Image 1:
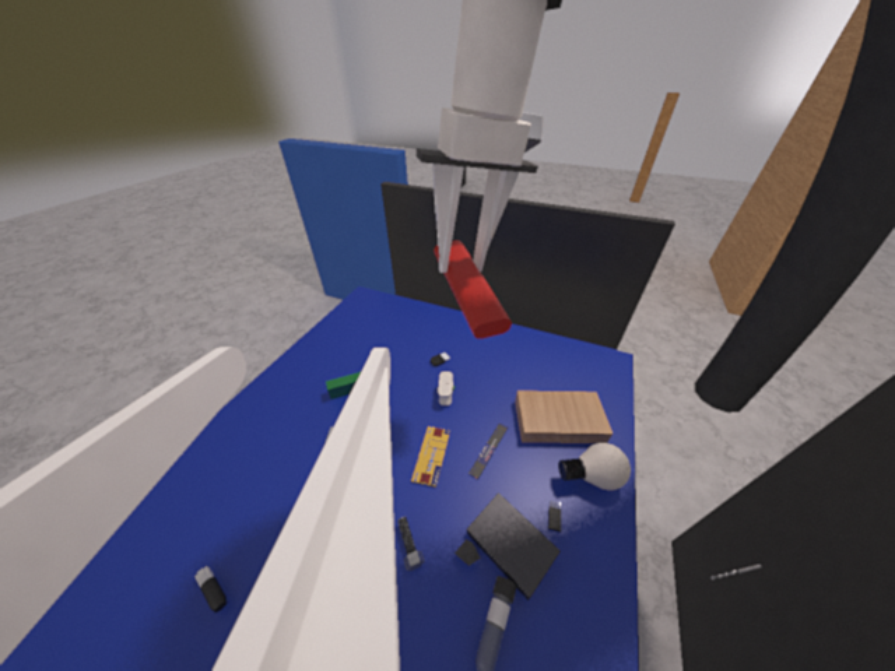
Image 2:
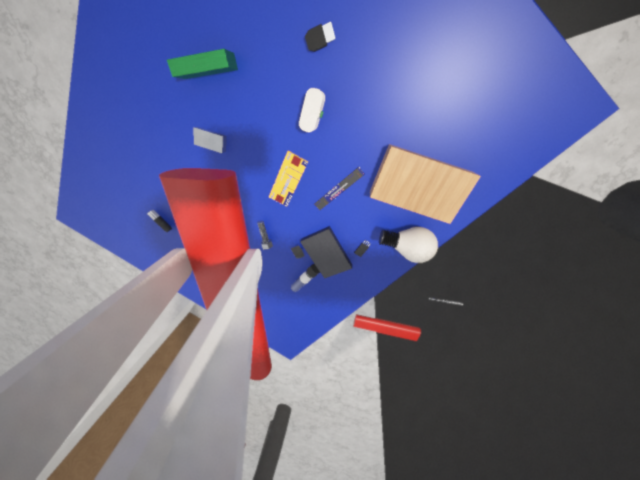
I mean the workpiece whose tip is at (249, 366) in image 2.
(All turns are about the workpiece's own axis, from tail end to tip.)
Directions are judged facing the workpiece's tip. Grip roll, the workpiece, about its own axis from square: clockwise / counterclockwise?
counterclockwise

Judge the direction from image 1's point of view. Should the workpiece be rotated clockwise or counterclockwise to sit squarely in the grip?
clockwise

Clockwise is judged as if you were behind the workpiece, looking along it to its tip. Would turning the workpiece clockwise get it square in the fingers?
no

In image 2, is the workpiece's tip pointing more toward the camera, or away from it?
away
